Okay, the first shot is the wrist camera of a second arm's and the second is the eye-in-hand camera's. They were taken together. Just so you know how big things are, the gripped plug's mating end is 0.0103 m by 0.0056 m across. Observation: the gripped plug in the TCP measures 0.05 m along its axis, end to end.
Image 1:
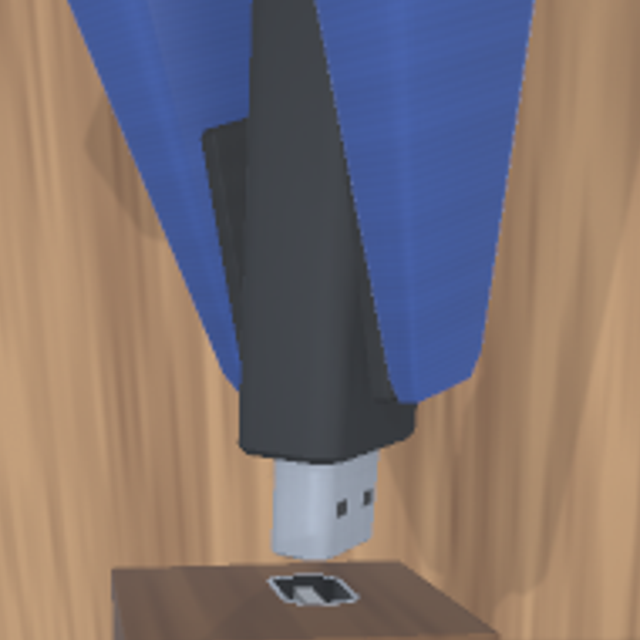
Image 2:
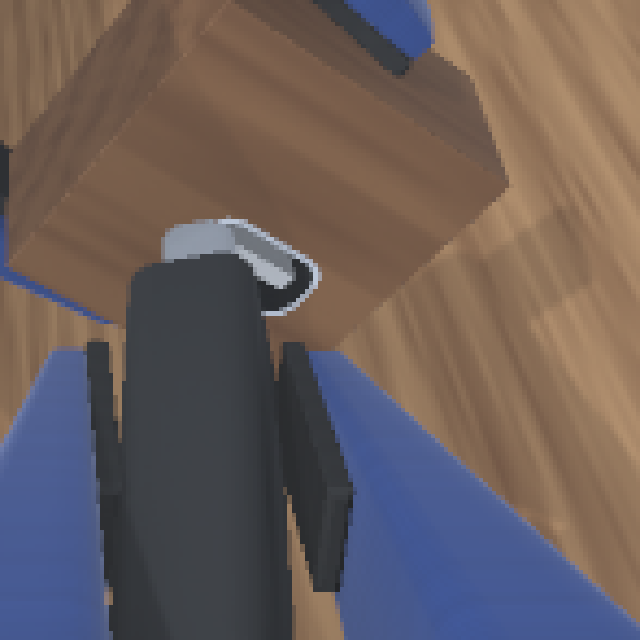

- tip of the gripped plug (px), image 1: [322, 544]
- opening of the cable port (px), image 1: [311, 589]
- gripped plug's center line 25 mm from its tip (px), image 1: [342, 222]
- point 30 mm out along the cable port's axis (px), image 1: [324, 229]
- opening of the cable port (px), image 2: [251, 268]
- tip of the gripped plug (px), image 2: [206, 274]
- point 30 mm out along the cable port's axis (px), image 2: [294, 544]
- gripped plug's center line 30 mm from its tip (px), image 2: [207, 553]
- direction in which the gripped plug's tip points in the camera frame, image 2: [0.09, -0.68, 0.73]
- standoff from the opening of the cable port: 5 mm
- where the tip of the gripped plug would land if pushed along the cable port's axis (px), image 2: [201, 233]
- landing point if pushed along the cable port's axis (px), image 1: [319, 603]
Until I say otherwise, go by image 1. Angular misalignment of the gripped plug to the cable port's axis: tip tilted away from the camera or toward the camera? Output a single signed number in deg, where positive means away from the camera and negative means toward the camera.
5
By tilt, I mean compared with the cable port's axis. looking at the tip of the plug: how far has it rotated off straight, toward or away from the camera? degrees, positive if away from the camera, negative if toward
+5°
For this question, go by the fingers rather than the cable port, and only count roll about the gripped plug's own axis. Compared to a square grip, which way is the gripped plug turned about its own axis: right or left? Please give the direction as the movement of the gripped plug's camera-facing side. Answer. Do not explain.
right
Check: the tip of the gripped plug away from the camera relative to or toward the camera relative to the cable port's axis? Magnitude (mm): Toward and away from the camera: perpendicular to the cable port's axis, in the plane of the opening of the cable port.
toward, 6 mm
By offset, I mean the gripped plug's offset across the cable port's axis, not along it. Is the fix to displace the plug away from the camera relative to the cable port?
Yes
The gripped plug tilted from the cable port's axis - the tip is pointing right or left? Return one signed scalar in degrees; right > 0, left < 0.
-1
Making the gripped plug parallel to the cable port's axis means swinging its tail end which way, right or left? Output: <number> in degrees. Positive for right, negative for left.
-1
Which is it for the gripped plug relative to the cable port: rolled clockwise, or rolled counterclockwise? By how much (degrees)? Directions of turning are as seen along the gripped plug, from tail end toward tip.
clockwise, 41°
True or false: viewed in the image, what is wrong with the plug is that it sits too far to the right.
True
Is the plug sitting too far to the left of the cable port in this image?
No
